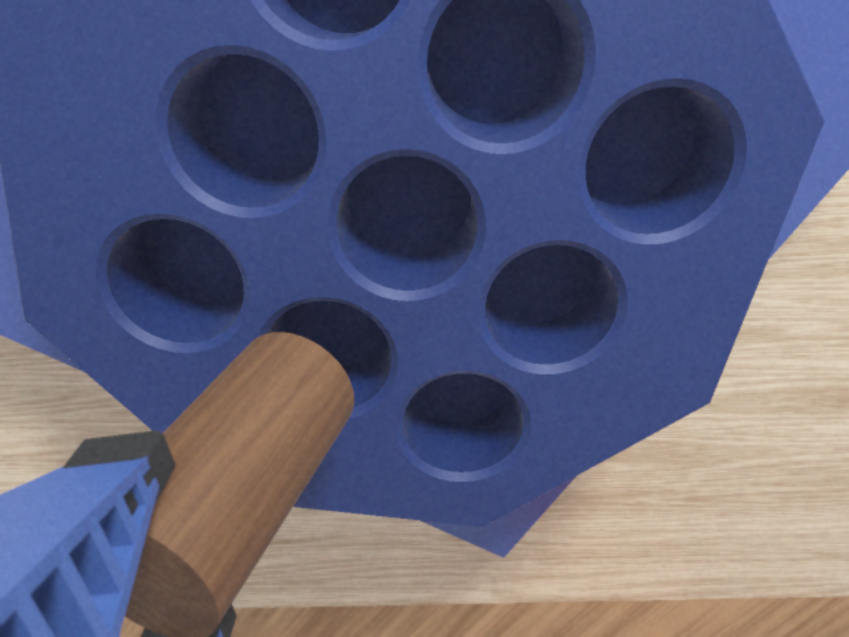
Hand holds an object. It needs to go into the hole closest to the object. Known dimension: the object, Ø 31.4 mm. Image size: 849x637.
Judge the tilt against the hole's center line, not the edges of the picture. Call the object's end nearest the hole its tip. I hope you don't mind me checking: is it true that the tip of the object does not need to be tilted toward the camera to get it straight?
Yes

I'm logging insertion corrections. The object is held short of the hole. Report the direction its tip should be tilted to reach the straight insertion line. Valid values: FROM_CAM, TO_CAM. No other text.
FROM_CAM

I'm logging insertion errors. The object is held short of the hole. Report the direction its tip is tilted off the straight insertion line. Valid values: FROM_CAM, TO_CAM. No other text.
TO_CAM

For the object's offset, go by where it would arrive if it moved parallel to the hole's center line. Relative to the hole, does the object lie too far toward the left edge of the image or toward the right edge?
It lies too far toward the left edge.

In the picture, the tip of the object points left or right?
right
